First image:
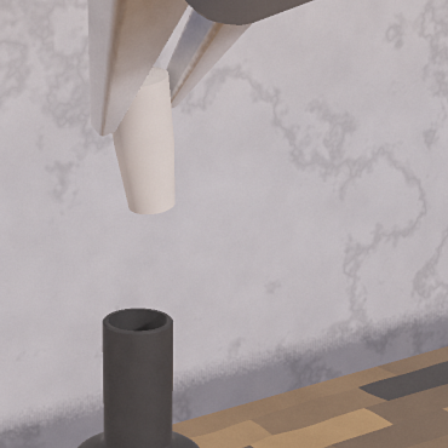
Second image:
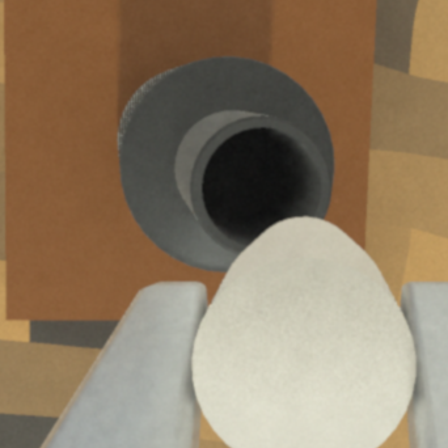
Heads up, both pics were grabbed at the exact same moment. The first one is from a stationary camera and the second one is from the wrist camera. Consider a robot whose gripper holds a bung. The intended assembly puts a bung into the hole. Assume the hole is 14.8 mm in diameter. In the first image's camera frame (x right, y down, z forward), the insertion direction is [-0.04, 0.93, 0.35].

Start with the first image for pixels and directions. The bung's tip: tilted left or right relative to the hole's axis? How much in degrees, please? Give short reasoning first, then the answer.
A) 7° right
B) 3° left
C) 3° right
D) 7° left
Tip at (151, 204)
20 mm back along its center line: (142, 125)
If it were straight, that would be at (152, 121)
The difference has a component of 10.1 px left
At about 4.35 px/mm, that's 10.1 / 4.35 = 2.3 mm
Its tail end leans asin(2.3 / 20) = 7° that way, so its tip points right
Final answer: A

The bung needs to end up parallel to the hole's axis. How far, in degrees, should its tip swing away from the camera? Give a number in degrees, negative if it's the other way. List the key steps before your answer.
Tip at (151, 204)
20 mm back along its center line: (142, 125)
If it were straight, that would be at (152, 121)
The difference has a component of 2.5 px closer to the camera
At about 0.96 px/mm, that's 2.5 / 0.96 = 2.6 mm
Its tail end leans asin(2.6 / 20) = 7° that way, so its tip points farther from the camera
Final answer: -7

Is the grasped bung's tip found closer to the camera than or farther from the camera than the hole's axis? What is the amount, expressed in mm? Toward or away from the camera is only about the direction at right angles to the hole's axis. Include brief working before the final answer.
Tip at (151, 204), hole at (137, 319)
Gap along the axis ≈ 31.0 mm
Pushed straight in, it lands at (151, 326)
Its miss has a component of 6.3 px closer to the camera
Scale that way ≈ 1.47 px/mm
Offset = 6.3 / 1.47 = 4.3 mm
Final answer: Closer, 4.3 mm

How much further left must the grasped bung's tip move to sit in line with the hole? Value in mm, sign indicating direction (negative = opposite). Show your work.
Tip at (151, 204), hole at (137, 319)
Gap along the axis ≈ 31.0 mm
Pushed straight in, it lands at (151, 326)
Its miss has a component of 13.6 px right
Scale that way ≈ 4.07 px/mm
Offset = 13.6 / 4.07 = 3.3 mm
Final answer: +3.3

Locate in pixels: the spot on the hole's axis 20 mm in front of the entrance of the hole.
(137, 243)

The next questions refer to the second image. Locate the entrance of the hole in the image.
(262, 188)

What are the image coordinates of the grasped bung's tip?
(303, 274)

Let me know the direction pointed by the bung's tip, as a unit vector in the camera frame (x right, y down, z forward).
[0.00, -0.18, 0.98]

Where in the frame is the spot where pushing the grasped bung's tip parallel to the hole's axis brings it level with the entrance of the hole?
(260, 232)
